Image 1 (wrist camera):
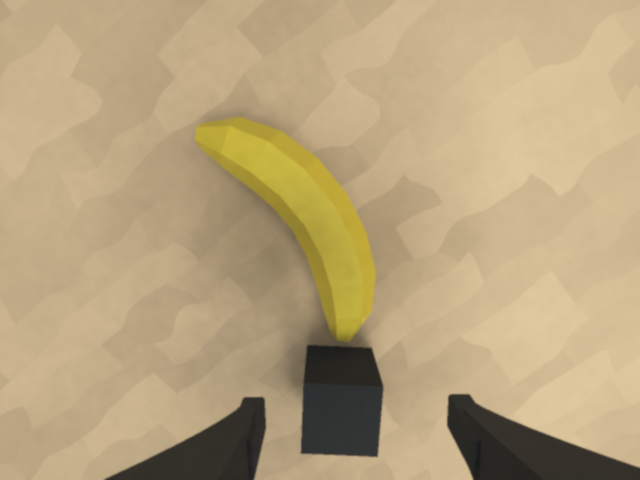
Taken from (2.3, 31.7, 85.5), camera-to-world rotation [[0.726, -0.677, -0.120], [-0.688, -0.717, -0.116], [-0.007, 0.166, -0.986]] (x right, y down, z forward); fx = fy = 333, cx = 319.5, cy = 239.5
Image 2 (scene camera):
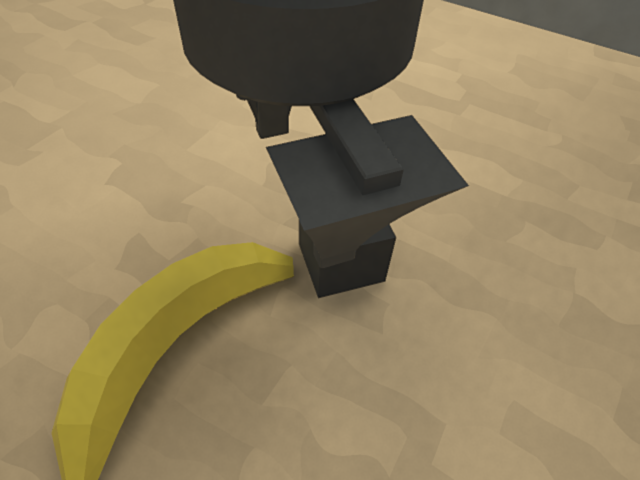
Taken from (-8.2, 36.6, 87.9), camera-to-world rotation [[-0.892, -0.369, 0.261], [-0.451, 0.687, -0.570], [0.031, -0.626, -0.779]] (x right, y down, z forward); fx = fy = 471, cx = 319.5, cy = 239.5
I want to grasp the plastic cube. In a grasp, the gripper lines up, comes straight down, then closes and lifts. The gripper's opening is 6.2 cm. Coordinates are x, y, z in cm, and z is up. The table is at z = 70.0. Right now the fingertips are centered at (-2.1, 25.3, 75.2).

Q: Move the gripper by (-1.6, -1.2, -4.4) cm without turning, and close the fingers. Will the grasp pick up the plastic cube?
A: Yes
